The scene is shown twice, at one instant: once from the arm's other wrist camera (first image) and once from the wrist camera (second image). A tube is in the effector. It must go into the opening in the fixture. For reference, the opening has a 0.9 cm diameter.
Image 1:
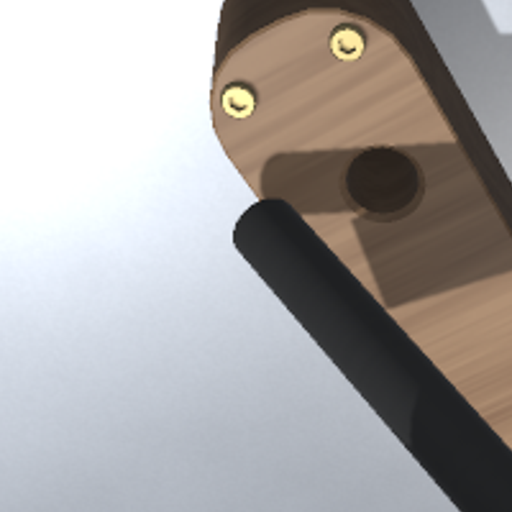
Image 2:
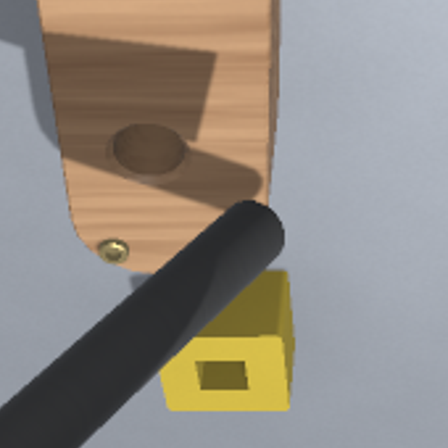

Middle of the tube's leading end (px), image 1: (264, 228)
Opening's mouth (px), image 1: (382, 184)
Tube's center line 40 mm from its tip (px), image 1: (450, 440)
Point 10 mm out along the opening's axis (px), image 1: (385, 226)
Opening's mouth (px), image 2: (148, 155)
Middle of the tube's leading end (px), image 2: (252, 232)
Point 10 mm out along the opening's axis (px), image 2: (138, 216)
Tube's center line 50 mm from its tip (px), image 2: (32, 435)
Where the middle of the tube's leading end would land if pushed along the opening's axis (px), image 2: (257, 187)
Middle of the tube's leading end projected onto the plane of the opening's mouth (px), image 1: (266, 197)
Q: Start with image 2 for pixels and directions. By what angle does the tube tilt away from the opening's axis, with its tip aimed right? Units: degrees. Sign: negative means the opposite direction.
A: 24
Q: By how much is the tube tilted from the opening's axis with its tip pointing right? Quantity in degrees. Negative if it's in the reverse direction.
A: 24
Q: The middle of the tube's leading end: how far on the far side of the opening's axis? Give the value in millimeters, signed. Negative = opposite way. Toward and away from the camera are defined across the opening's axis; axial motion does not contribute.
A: 3.8
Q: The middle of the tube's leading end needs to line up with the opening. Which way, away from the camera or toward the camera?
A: Toward
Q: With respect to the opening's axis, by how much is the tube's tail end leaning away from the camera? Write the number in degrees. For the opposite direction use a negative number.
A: -20
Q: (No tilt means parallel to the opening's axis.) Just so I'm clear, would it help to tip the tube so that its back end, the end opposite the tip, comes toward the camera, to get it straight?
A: No
